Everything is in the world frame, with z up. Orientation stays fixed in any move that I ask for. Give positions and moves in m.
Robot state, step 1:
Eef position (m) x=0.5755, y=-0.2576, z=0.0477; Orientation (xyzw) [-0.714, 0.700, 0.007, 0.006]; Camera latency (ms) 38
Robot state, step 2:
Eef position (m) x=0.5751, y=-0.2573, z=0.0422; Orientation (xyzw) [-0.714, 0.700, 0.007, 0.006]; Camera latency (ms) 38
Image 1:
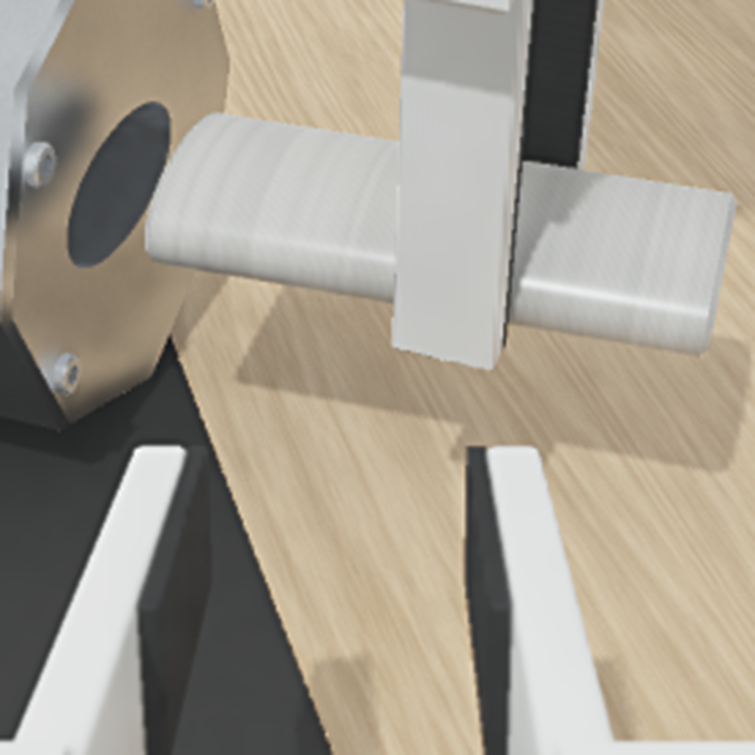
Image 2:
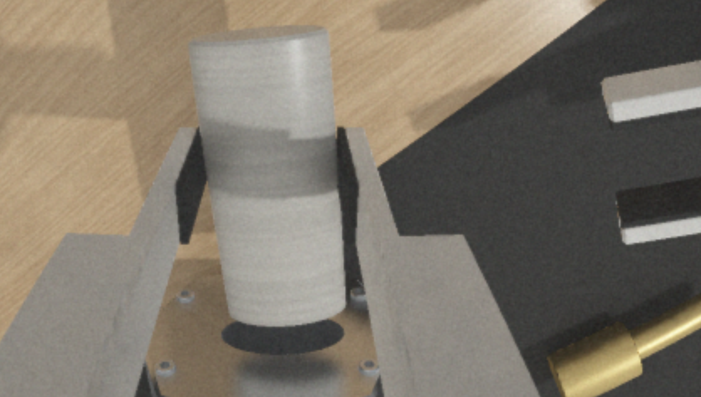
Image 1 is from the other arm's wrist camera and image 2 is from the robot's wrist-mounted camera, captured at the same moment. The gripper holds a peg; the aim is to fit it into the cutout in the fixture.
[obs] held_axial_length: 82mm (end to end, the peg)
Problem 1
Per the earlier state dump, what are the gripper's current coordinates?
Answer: x=0.5751, y=-0.2573, z=0.0422
